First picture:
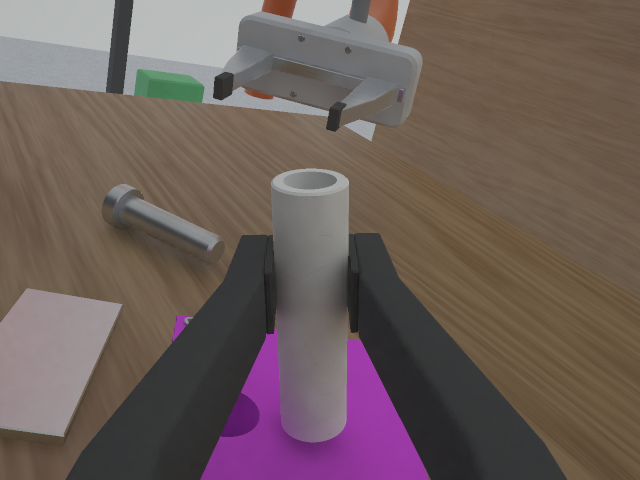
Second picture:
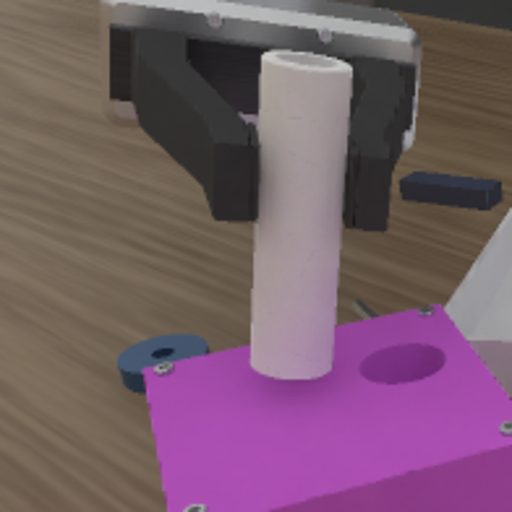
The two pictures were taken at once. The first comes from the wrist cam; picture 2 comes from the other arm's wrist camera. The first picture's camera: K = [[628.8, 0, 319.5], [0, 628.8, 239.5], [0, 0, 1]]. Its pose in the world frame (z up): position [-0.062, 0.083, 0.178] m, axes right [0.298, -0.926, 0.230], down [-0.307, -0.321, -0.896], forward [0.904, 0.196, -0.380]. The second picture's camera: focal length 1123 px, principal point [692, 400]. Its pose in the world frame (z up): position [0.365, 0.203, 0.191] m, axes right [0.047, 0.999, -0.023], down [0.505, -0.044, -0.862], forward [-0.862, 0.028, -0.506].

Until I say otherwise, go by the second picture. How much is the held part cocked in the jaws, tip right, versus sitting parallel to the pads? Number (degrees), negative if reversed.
0
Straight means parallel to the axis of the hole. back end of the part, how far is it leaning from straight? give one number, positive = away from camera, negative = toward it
+2°
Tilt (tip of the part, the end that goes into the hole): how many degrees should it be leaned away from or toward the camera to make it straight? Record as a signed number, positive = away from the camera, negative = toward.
2°
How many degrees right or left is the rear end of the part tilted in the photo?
14° right.
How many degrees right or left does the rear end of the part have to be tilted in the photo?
14° left.
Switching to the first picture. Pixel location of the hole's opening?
[223, 411]
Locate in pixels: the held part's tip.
[313, 419]
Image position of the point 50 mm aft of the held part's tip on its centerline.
[311, 278]
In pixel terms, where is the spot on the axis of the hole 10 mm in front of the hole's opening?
[228, 385]
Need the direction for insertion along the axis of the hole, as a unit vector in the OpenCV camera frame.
[-0.23, 0.90, 0.38]
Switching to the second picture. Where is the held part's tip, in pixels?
[291, 363]
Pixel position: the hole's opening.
[403, 363]
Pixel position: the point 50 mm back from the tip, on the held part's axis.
[301, 179]
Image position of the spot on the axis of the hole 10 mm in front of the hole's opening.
[397, 330]
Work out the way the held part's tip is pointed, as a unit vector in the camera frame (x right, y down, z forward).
[-0.19, 0.90, 0.40]
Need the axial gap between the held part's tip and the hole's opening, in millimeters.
4.9 mm
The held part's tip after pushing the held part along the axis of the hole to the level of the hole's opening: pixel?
[295, 379]
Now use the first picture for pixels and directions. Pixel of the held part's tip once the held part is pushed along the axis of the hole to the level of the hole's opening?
[310, 431]
